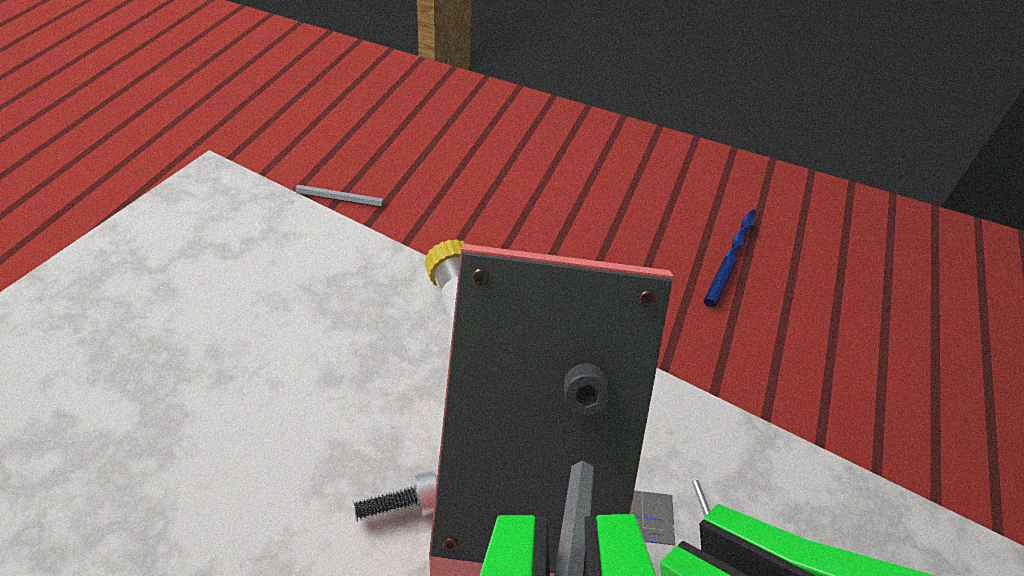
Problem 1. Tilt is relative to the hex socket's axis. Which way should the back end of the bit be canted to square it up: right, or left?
It should be canted right.
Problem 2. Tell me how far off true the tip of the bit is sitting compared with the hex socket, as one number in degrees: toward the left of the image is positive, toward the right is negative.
-6°
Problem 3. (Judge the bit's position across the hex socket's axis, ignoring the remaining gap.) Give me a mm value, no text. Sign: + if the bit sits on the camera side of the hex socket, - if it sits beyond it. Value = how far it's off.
-11.6
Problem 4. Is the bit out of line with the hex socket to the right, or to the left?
left
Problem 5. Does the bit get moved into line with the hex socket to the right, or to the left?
right
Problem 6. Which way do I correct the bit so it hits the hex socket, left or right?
right
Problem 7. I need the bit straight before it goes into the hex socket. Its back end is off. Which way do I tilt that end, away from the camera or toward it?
Away from the camera.
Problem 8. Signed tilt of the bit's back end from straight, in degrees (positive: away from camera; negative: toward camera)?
-2°
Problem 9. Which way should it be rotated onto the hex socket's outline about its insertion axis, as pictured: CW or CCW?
CW
